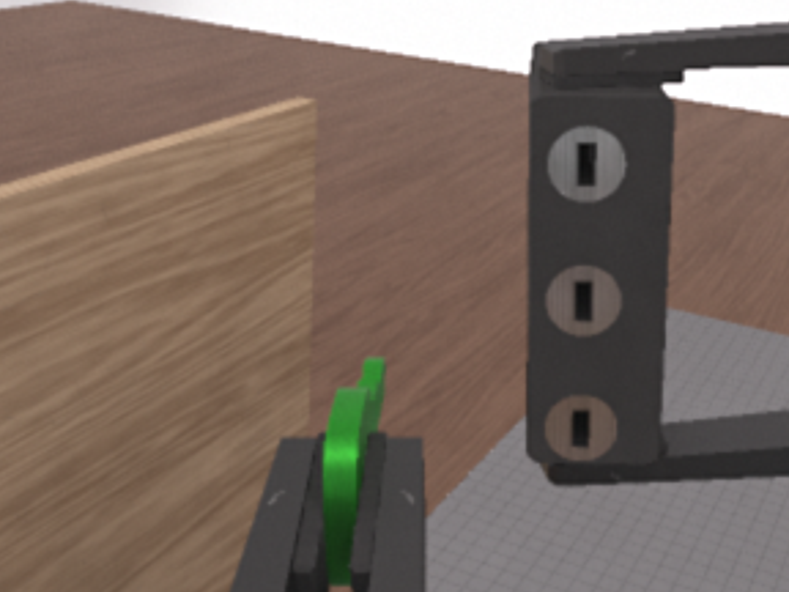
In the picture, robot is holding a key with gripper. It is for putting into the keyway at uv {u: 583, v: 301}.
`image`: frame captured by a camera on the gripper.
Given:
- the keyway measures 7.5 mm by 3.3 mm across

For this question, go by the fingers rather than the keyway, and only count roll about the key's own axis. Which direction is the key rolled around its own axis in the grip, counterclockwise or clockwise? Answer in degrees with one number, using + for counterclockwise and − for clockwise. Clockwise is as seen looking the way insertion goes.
0
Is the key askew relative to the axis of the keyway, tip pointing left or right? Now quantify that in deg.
left, 3°
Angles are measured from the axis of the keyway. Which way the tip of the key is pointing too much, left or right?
It points too much to the left.
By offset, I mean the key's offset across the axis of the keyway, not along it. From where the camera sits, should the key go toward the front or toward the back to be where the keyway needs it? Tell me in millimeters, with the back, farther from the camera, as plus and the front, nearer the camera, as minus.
-3.4 mm
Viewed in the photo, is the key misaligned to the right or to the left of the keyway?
Left
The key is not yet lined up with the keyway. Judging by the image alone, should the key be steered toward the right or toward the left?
Toward the right
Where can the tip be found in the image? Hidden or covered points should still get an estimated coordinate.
(376, 364)
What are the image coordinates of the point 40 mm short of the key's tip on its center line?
(347, 502)
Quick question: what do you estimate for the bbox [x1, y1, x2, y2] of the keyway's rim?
[573, 280, 593, 321]
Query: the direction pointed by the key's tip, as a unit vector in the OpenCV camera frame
[-0.01, -0.28, 0.96]
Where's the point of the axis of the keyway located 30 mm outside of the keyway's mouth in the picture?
(592, 373)
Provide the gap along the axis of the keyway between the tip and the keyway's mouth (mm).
27.0 mm
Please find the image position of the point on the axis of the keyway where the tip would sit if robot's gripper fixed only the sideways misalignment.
(591, 364)
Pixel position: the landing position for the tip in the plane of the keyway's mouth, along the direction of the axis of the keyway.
(397, 300)
